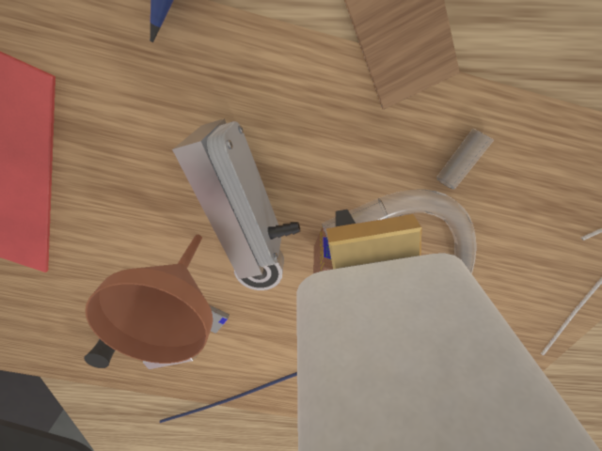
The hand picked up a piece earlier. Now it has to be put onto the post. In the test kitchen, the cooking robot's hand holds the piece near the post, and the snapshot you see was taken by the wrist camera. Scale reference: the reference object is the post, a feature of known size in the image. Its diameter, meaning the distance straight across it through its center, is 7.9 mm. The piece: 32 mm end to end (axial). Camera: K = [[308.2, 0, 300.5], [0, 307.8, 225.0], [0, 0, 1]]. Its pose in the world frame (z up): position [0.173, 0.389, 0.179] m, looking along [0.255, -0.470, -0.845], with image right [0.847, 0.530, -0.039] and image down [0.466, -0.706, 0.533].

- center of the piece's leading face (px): (326, 233)
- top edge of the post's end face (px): (298, 221)
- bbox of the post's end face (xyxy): [297, 221, 300, 231]
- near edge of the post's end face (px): (298, 226)
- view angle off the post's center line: 79°
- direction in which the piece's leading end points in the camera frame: [-0.91, 0.40, 0.13]
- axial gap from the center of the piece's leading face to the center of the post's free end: 15.5 mm
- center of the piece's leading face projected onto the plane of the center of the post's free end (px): (298, 239)
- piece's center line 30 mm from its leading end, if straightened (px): (382, 221)
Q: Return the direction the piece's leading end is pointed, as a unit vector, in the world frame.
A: [-0.55, -0.83, 0.14]
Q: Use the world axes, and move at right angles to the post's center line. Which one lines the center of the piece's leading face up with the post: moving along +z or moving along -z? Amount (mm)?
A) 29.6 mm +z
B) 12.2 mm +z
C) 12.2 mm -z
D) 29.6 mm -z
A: C
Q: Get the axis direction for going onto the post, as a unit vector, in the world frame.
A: [-0.67, -0.74, 0.00]
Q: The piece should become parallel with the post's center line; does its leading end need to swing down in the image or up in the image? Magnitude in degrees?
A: up, 12°
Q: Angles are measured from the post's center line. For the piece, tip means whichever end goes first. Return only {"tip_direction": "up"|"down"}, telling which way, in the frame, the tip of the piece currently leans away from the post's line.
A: {"tip_direction": "down"}
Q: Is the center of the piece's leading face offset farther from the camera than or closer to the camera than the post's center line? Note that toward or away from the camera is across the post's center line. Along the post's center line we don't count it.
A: closer
